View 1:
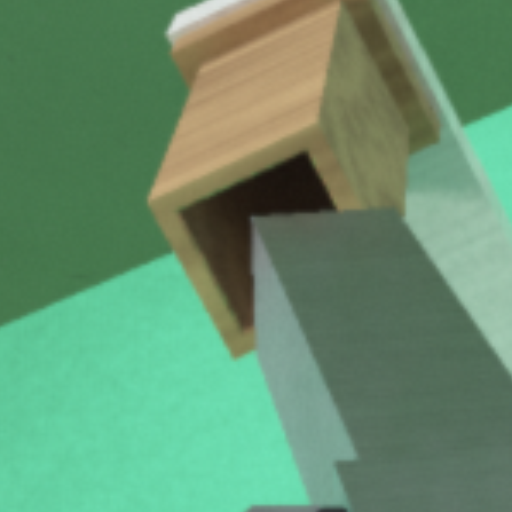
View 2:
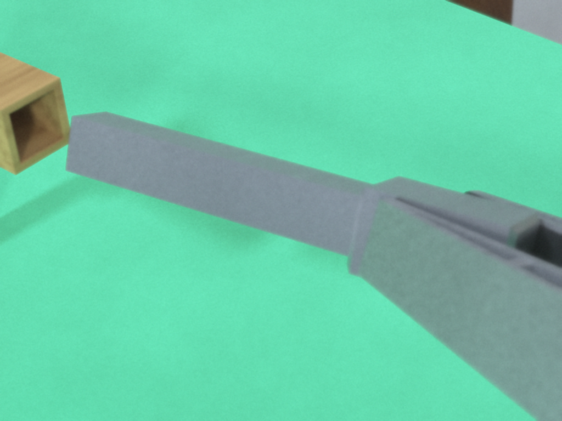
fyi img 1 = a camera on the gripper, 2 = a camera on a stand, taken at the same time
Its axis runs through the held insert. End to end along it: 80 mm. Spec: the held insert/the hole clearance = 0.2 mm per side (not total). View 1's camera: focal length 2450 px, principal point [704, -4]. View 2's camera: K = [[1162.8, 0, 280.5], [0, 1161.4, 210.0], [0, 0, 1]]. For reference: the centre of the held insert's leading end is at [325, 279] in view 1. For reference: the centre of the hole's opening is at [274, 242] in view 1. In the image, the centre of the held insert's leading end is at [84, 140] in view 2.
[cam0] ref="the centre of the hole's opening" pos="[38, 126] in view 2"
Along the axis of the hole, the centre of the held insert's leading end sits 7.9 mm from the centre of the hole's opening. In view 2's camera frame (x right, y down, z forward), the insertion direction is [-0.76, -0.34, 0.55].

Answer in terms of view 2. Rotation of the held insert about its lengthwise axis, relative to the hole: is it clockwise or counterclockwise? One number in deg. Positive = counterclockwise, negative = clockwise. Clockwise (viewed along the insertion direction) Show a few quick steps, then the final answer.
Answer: Across its leading end, its midline runs from [81, 166] to [87, 113]
Matched to the hole, that would run from [88, 163] to [80, 116]
So it's rolled about 25° clockwise
Answer: -25
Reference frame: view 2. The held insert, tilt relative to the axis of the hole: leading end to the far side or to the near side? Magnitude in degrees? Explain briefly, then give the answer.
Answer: Leading end at [84, 140]
50 mm back along its center line: [340, 213]
If it were straight, that would be at [305, 242]
The difference has a component of 24.0 px to the far side
At about 3.35 px/mm, that's 24.0 / 3.35 = 7.2 mm
Its tail end leans asin(7.2 / 50) = 8° that way, so its leading end points to the near side
Answer: 8° to the near side
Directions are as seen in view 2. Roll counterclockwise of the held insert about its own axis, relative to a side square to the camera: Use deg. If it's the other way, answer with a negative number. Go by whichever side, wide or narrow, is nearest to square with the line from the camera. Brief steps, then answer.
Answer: Across its leading end, its midline runs from [81, 166] to [87, 113]
Square to the camera, that would run from [76, 166] to [92, 113]
So it's rolled about 15° counterclockwise
Answer: +15
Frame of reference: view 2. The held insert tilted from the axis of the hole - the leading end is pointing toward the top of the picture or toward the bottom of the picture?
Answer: down
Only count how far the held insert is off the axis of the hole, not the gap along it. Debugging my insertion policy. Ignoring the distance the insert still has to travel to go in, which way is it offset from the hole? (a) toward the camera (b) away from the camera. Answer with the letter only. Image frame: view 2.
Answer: b
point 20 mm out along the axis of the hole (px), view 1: [252, 342]
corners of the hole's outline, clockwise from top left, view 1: [178, 212], [306, 151], [370, 272], [243, 331]
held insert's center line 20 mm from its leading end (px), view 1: [368, 364]
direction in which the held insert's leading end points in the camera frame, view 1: [-0.28, -0.15, 0.95]
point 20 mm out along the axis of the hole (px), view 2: [115, 163]
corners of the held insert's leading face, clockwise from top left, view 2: [70, 115], [104, 111], [97, 163], [63, 170]
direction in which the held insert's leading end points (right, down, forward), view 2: [-0.87, -0.26, 0.42]
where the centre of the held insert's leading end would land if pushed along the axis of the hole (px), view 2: [54, 126]
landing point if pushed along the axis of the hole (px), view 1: [330, 243]
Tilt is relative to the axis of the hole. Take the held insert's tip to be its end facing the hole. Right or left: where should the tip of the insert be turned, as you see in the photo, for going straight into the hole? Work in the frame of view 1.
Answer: right
